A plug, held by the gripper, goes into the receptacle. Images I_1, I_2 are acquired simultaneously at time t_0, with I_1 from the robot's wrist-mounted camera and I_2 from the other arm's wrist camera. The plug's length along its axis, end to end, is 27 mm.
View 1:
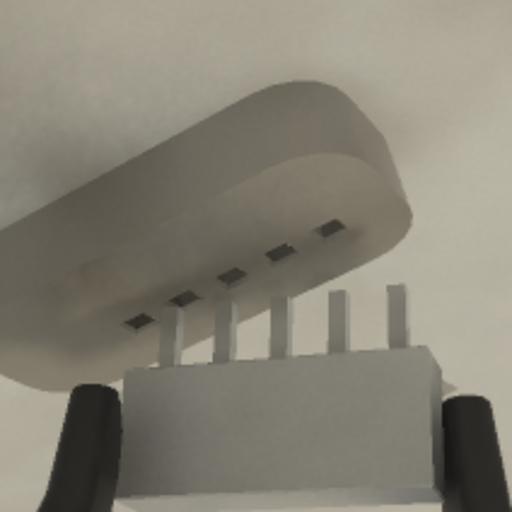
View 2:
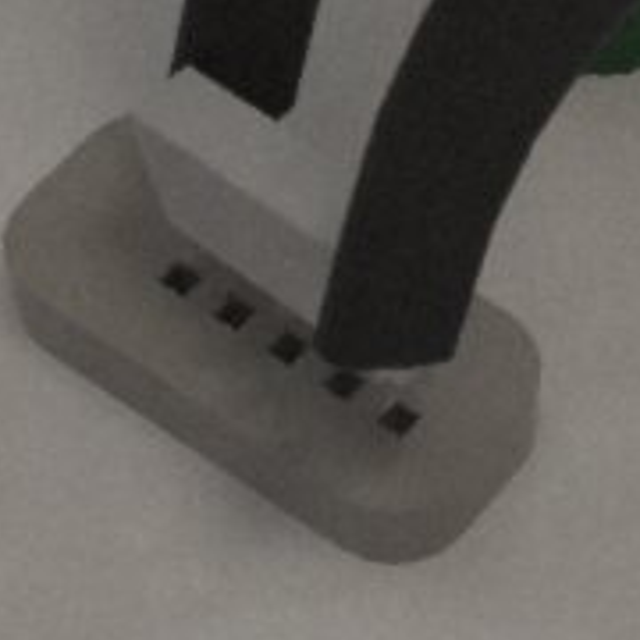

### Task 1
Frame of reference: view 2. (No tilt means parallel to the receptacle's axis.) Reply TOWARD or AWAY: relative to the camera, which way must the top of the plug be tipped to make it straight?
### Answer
TOWARD
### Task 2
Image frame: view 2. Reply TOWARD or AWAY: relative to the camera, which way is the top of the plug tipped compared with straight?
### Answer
AWAY
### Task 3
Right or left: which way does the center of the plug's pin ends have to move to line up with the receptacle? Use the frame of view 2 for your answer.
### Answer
Left
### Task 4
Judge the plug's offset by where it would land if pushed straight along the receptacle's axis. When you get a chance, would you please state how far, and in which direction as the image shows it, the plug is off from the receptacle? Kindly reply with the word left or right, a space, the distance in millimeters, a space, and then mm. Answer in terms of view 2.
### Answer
right 5.2 mm
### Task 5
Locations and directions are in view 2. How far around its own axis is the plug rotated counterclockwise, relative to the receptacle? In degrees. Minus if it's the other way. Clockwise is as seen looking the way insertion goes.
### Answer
-11
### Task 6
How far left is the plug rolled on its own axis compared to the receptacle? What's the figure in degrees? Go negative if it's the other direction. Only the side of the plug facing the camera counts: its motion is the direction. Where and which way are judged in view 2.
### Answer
11
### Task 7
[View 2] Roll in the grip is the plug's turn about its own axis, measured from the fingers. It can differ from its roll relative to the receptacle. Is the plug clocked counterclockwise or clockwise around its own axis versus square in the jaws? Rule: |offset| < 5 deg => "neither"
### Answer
Counterclockwise
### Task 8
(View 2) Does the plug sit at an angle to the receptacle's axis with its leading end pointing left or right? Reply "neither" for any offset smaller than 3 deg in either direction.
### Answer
Right
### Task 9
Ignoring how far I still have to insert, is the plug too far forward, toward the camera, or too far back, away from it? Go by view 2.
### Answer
It's too far forward.
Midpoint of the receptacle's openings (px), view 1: [232, 278]
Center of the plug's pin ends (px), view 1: [282, 299]
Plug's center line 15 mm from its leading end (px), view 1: [279, 407]
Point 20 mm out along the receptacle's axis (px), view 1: [261, 407]
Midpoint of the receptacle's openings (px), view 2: [287, 345]
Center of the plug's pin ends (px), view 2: [333, 341]
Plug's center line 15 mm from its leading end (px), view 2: [299, 244]
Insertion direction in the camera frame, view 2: [0.00, 0.50, 0.86]
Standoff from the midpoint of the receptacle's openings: 6.6 mm
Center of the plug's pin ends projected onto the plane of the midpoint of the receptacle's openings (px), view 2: [335, 374]
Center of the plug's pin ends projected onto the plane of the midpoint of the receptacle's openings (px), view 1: [271, 258]
